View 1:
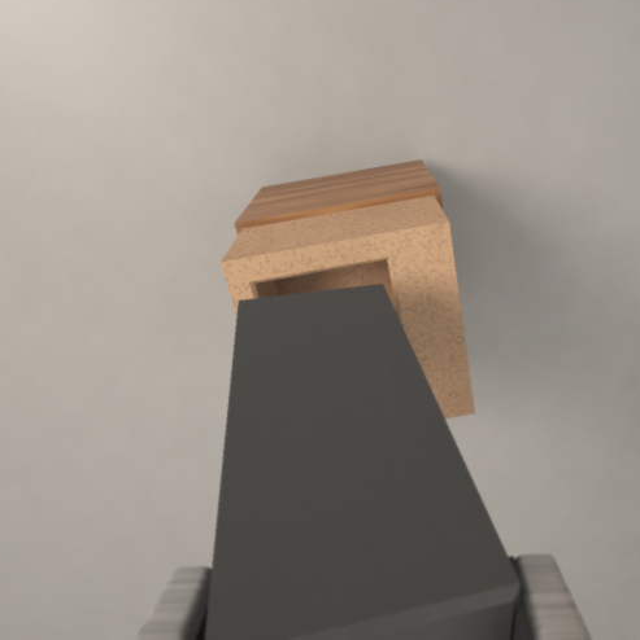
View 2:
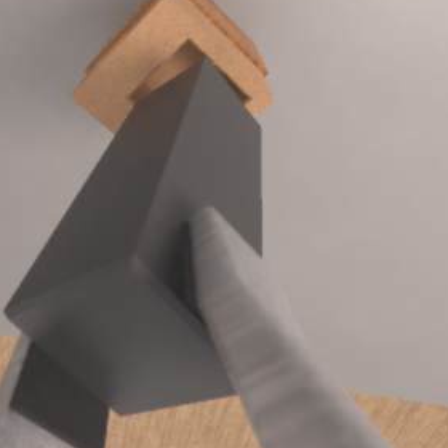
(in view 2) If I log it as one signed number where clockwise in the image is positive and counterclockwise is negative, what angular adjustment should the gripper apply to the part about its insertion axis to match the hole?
-7°
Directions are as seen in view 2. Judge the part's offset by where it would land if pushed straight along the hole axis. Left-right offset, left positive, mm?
-4 mm
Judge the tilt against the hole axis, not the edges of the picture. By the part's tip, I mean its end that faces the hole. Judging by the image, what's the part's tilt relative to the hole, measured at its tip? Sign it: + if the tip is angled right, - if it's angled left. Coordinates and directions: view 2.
8°
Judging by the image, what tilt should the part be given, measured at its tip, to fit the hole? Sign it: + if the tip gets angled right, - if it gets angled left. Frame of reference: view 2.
-8°
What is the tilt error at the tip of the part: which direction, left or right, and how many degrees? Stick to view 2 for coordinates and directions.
Right, 8°
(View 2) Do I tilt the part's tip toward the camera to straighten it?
No.
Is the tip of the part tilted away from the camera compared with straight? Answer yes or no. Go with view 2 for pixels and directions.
no
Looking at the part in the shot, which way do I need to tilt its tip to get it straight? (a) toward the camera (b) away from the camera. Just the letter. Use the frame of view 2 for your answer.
b
